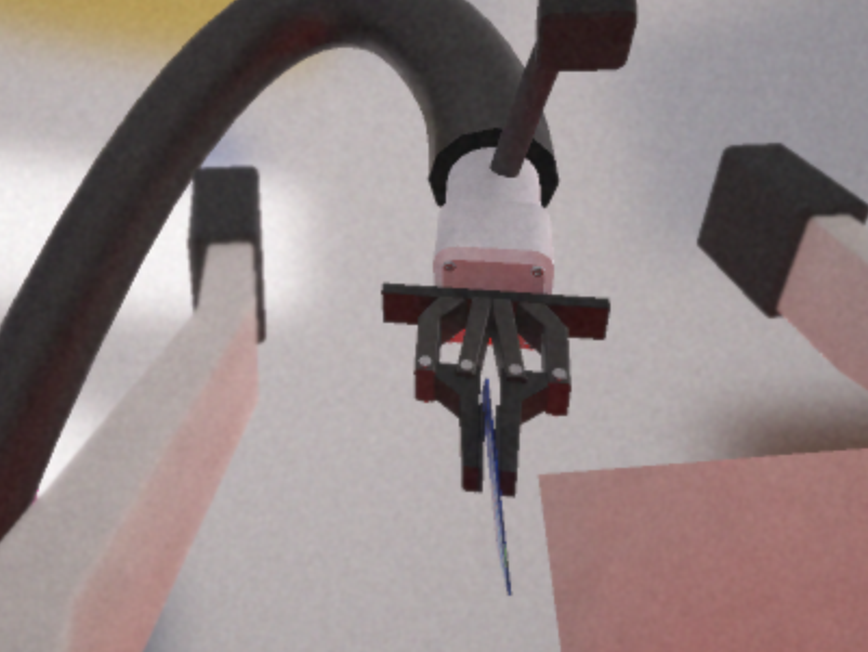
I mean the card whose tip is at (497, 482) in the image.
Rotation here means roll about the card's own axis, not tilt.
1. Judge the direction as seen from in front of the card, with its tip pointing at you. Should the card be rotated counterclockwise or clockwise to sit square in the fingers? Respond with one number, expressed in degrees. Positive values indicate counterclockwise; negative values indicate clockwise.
-7.6
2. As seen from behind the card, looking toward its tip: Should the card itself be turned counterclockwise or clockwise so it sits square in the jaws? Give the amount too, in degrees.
7.6° counterclockwise
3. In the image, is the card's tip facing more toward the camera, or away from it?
Toward
